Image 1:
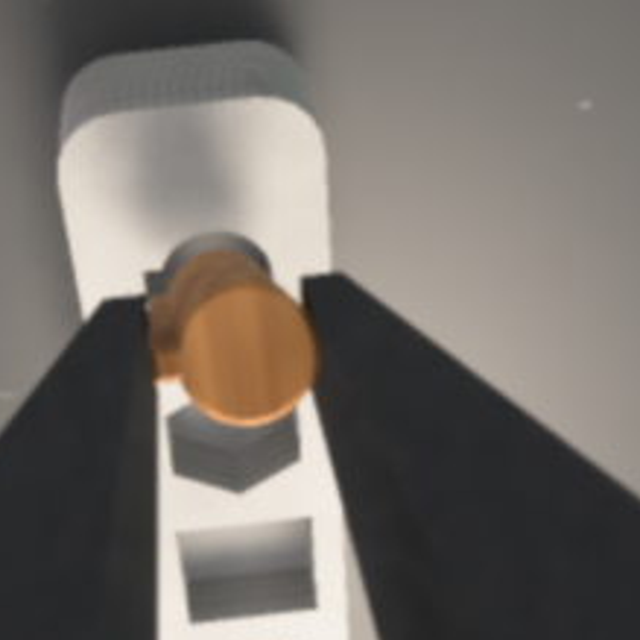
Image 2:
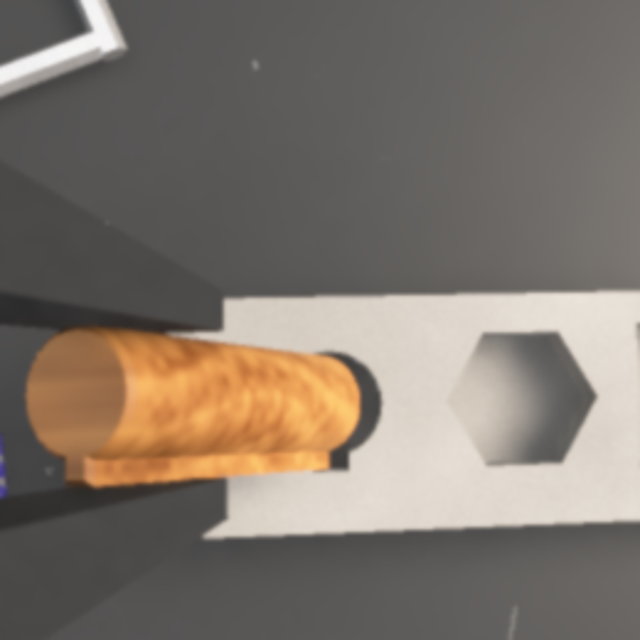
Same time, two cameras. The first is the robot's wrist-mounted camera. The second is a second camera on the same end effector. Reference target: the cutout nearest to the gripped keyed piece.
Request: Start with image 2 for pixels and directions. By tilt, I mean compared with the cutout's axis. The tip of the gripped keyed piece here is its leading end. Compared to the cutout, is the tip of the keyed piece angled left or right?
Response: Right.

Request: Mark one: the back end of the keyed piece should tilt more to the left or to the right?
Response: right

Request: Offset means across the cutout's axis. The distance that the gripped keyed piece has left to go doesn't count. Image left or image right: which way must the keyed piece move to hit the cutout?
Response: Image right

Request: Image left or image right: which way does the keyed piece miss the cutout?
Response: Image left
